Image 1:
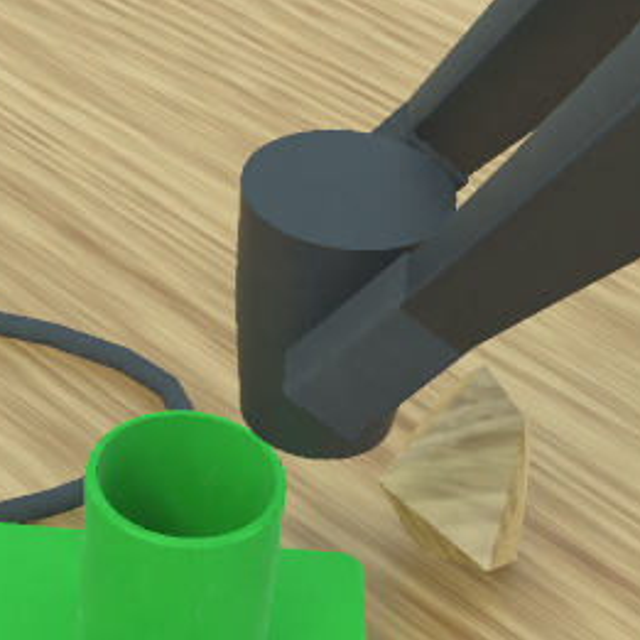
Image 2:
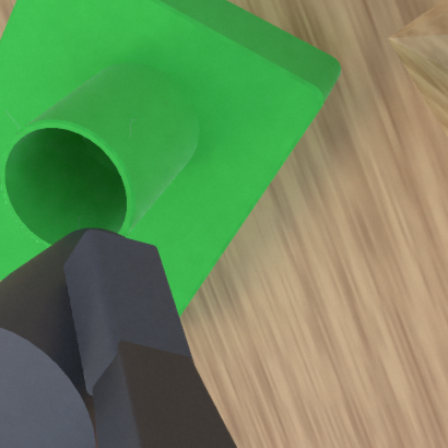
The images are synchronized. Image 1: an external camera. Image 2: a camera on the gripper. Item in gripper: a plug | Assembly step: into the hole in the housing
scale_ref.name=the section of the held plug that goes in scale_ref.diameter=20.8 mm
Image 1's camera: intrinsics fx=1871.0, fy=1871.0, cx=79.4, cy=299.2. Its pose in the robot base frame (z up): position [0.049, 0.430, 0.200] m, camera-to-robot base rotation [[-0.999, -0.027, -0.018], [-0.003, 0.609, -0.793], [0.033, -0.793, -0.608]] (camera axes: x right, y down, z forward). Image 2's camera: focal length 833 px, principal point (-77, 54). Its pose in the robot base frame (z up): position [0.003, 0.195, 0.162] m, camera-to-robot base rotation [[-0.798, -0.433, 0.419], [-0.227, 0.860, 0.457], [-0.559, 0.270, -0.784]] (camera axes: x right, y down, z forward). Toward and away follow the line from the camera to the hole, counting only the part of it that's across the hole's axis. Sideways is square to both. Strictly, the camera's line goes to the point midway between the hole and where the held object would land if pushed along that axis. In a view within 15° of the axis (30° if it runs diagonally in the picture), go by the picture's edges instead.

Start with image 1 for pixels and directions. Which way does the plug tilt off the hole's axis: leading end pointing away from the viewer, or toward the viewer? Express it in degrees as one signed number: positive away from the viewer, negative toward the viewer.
0
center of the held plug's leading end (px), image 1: (316, 408)
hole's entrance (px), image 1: (186, 474)
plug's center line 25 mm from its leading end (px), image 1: (342, 225)
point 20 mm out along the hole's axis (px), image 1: (198, 340)
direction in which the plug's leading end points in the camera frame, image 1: [-0.03, 0.79, 0.61]
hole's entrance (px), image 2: (63, 190)
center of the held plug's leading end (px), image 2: (105, 283)
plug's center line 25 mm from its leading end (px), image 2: (23, 386)
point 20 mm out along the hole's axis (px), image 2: (2, 247)
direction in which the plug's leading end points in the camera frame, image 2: [0.56, -0.27, 0.78]
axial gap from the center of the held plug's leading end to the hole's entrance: 12.3 mm
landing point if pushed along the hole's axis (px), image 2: (136, 244)
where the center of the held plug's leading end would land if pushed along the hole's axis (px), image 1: (304, 488)
